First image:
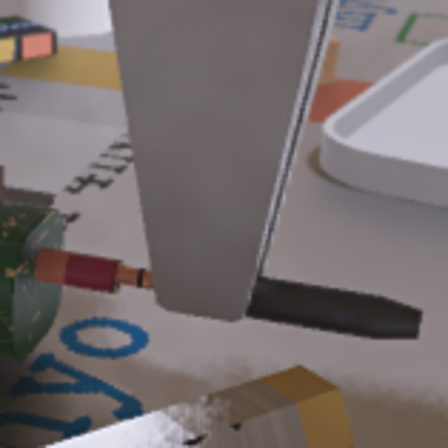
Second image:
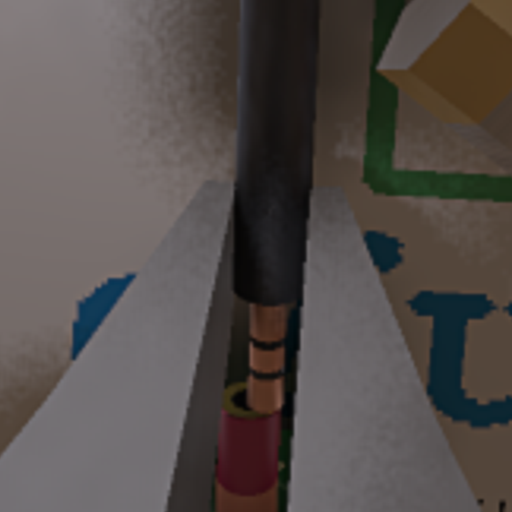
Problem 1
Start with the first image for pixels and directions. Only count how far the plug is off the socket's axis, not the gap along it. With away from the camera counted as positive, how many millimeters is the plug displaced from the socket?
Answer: -2.0 mm
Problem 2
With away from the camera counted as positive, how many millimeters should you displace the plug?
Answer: 2.0 mm
